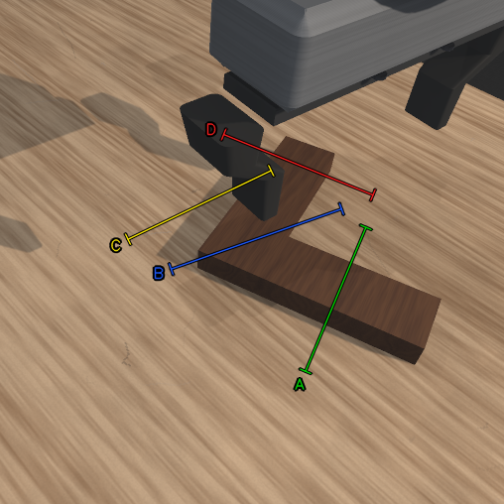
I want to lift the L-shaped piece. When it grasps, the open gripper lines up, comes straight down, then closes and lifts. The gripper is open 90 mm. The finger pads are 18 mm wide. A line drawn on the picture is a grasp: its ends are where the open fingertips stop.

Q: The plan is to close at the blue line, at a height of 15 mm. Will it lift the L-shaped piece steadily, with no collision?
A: No.
